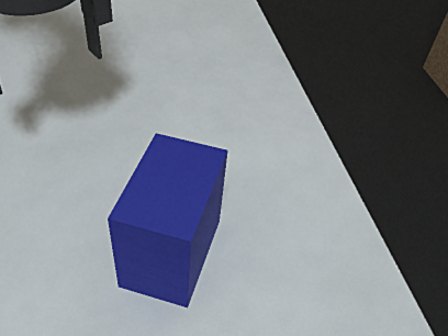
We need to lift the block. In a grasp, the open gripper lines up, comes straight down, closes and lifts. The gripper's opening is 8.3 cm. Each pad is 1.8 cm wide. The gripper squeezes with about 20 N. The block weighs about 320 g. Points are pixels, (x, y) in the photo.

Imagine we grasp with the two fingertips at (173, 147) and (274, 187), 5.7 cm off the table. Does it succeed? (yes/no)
no
